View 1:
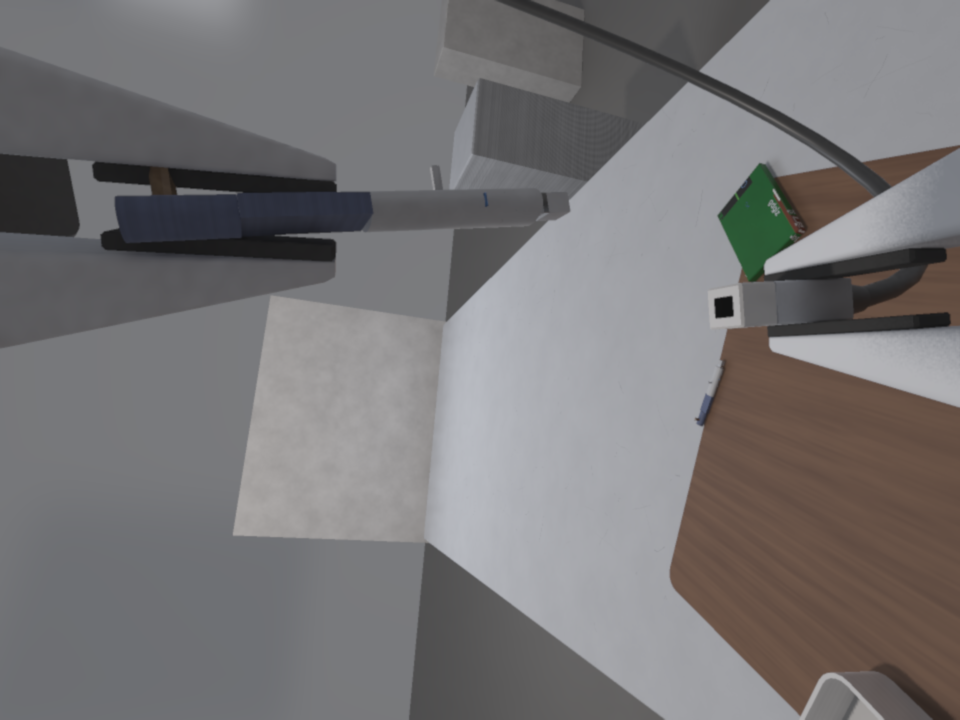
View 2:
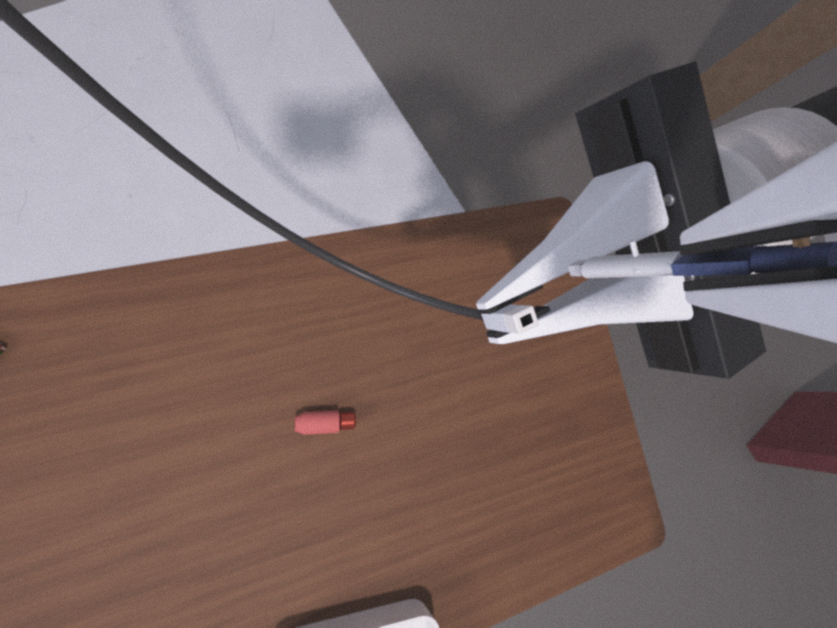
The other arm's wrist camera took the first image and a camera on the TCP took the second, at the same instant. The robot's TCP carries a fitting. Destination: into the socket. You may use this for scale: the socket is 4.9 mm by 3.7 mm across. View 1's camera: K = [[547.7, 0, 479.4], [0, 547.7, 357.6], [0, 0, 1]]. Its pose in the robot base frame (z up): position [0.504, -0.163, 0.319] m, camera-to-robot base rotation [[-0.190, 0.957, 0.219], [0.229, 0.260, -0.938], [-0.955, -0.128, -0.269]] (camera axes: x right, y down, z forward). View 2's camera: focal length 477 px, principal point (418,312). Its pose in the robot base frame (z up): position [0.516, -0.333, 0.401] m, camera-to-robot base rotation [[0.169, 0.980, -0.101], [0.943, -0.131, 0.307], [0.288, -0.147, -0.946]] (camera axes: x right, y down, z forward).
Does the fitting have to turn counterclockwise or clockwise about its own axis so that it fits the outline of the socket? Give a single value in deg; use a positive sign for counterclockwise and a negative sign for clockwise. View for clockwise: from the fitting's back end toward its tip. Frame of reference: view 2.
-3
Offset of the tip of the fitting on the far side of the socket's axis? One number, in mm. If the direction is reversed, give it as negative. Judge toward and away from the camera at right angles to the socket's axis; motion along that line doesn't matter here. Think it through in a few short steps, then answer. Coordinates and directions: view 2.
View 2: tip at (573,268), socket at (526,320)
View 1: tip at (562,206), socket at (723,307)
Let g be the gap along the axis, d the offset away from view 2's camera, and s the offset downward in view 2
s ≈ -16.7 mm
In view 2 it looks 11.5 mm out along the axis: 0.55 g + 0.83 d + 0.07 s = 11.5
In view 1 it looks 22.7 mm out along the axis: 0.78 g - 0.59 d + 0.22 s = 22.7
Solving: g = 30.2 mm, d = -4.8 mm
So: -4.8
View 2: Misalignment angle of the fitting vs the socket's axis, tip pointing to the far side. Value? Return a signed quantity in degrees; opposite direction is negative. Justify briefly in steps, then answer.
If it were straight, the fitting would be seen about 39° from end-on
It's seen about 49° from end-on
Its back end leans 49 - 39 = 10° to the far side, so its tip points to the near side
So: -10
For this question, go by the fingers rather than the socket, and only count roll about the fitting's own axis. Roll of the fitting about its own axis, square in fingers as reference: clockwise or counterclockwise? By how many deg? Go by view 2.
22° counterclockwise
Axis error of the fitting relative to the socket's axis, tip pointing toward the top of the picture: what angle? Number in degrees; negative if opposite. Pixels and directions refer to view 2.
0
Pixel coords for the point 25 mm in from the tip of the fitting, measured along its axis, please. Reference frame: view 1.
(410,211)
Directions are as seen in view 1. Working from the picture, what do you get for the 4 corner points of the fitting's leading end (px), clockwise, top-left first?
(553,201), (567,191), (571,212), (556,220)
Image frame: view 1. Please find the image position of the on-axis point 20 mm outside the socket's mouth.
(621,313)
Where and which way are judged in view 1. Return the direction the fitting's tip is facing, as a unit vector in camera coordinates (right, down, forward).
[0.90, -0.14, 0.40]
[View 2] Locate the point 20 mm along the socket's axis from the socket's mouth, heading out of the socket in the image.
(563,324)
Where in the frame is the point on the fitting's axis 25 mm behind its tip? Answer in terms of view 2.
(656,264)
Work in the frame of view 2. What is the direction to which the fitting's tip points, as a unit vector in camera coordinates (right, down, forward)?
[-0.51, -0.04, 0.86]
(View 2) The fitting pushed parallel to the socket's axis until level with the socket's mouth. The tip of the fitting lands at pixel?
(516,271)
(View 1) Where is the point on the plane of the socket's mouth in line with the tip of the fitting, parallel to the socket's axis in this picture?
(725,205)
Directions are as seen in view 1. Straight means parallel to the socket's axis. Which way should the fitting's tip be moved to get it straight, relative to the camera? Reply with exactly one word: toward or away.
toward
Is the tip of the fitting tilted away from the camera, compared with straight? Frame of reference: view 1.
Yes
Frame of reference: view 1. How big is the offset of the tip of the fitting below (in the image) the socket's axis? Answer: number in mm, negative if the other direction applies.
-17.4
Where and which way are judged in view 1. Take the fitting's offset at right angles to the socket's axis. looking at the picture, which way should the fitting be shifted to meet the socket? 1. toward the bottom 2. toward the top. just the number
1
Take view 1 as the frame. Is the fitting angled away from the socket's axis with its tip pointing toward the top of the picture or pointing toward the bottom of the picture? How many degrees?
2° up
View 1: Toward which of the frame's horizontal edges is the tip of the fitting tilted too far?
Toward the top edge
